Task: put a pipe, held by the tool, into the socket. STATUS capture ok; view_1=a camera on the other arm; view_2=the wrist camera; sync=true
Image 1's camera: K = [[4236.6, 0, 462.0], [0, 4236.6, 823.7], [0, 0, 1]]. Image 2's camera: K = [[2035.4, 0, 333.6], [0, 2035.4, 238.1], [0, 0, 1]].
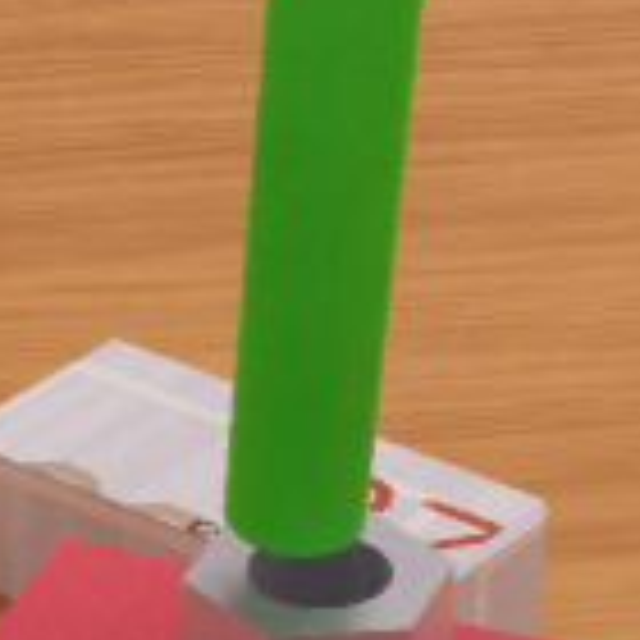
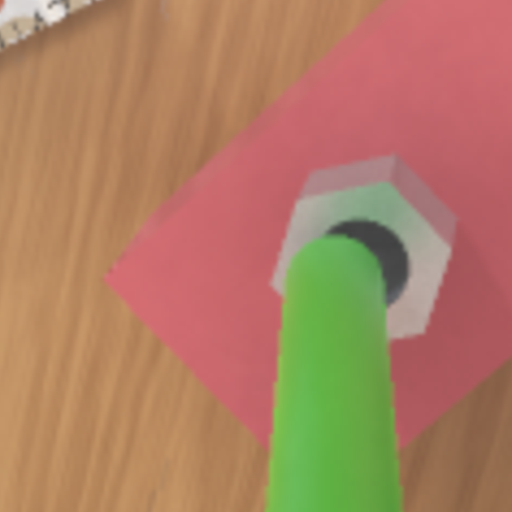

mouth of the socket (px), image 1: (319, 570)
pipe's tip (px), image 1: (294, 514)
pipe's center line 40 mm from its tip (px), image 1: (342, 19)
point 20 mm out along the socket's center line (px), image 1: (327, 323)
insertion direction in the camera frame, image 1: [-0.05, 0.83, 0.56]
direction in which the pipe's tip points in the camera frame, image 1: [-0.10, 0.77, 0.63]
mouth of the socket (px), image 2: (360, 267)
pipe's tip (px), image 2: (334, 283)
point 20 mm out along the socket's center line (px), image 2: (342, 323)
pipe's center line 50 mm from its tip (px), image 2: (334, 452)
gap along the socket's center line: 4 mm
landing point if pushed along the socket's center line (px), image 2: (337, 273)
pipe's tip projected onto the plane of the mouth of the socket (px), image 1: (293, 556)

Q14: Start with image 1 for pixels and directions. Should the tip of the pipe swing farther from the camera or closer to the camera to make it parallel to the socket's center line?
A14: closer

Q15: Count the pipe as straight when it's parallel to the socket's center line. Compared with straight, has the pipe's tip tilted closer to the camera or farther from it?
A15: Farther from the camera.

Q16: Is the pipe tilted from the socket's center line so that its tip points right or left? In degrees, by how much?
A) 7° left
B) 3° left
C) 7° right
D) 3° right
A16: B

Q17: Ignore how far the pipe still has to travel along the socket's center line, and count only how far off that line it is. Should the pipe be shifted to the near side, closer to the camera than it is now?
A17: Yes
